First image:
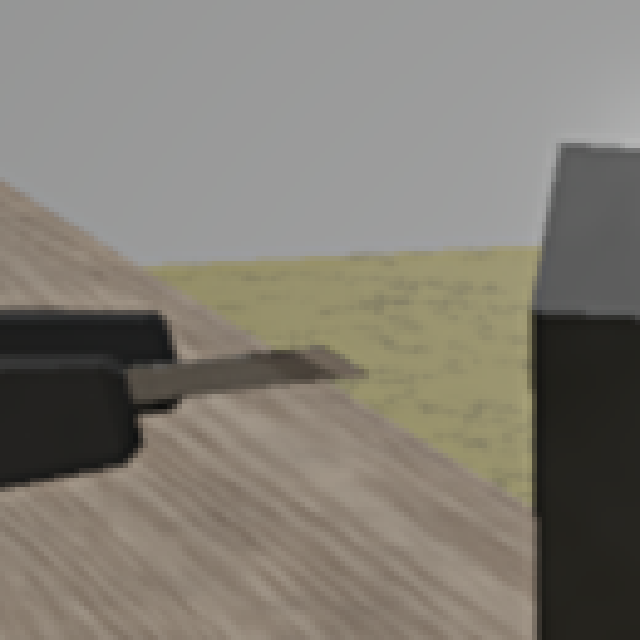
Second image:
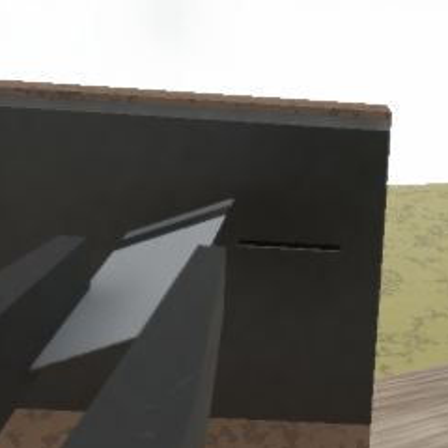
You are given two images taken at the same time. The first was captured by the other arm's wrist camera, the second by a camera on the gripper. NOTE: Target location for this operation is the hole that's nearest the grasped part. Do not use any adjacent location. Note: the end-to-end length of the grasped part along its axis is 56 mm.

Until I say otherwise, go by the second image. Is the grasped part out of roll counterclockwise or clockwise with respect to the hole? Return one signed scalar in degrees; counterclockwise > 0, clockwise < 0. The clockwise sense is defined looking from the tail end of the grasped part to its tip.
+23
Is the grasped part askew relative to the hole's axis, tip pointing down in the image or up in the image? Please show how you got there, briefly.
Tip at (180, 216)
50 mm back along its center line: (106, 331)
If it were straight, that would be at (119, 281)
The difference has a component of 50.8 px down in the image
At about 5.71 px/mm, that's 50.8 / 5.71 = 8.9 mm
Its tail end leans asin(8.9 / 50) = 10° that way, so its tip points up in the image
Answer: up
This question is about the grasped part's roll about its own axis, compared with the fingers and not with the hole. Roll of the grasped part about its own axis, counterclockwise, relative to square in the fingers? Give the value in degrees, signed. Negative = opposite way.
+23
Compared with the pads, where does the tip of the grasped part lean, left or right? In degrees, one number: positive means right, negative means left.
+1
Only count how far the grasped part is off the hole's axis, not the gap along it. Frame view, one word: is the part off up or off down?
up
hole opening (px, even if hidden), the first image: (541, 508)
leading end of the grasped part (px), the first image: (347, 360)
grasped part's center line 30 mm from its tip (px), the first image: (137, 386)
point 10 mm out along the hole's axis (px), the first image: (467, 506)
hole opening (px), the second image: (289, 245)
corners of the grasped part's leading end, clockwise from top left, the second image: (130, 231), (230, 199), (231, 200), (131, 233)
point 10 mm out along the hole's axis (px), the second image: (286, 255)
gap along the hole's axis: 28.2 mm
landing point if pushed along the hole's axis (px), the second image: (202, 193)
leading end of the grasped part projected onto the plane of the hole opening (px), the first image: (545, 369)
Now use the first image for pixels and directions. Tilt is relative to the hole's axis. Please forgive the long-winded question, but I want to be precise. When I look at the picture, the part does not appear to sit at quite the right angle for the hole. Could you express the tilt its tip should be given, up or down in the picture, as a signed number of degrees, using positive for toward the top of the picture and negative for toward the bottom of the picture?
-9°
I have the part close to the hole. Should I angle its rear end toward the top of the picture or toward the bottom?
Top
